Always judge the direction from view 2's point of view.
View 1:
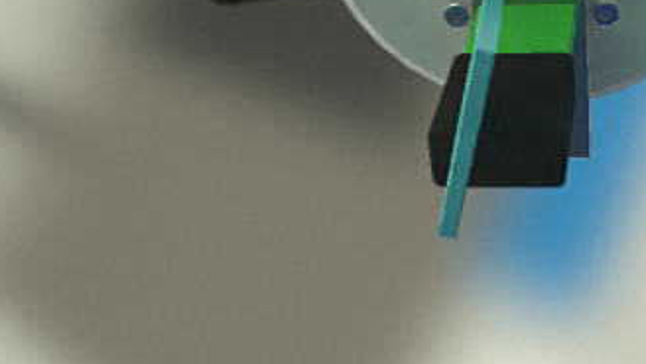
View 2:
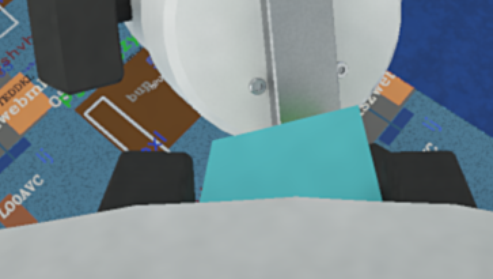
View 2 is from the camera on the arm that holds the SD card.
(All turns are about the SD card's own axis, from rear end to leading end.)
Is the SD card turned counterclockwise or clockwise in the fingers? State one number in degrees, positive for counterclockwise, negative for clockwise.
15
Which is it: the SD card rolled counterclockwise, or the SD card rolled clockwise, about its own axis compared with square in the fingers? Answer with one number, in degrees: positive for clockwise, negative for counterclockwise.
-15
